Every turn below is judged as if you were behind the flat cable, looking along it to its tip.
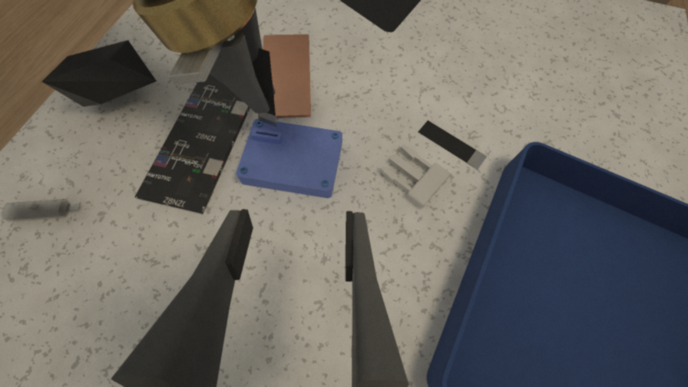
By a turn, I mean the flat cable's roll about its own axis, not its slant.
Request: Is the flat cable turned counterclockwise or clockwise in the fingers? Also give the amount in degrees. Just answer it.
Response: 17 deg clockwise

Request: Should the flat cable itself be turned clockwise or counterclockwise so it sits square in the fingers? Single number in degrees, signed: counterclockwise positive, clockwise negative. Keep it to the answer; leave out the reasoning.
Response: +17
